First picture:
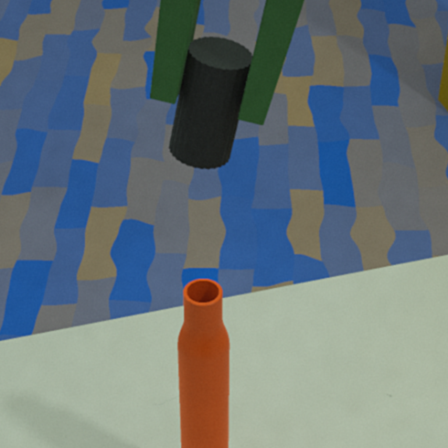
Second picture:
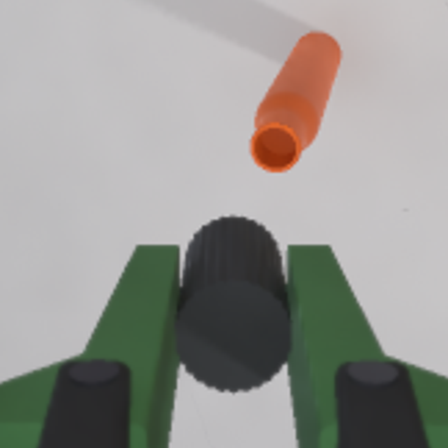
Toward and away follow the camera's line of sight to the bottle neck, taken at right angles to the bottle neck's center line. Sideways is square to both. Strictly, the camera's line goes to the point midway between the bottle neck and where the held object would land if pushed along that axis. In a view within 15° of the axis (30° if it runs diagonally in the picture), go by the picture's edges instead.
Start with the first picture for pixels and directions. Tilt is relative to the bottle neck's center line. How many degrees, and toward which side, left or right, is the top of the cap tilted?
11 degrees, right
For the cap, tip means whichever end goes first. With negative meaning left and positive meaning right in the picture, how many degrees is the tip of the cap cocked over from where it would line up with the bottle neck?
-11°
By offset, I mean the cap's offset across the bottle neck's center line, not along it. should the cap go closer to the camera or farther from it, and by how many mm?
farther from the camera, 3.3 mm
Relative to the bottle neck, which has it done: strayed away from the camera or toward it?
toward
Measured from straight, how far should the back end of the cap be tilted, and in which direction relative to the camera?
3°, toward the camera
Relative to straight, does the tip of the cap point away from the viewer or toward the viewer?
toward
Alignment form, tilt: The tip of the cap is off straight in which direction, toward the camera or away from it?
The tip is off straight by 3° toward the camera.
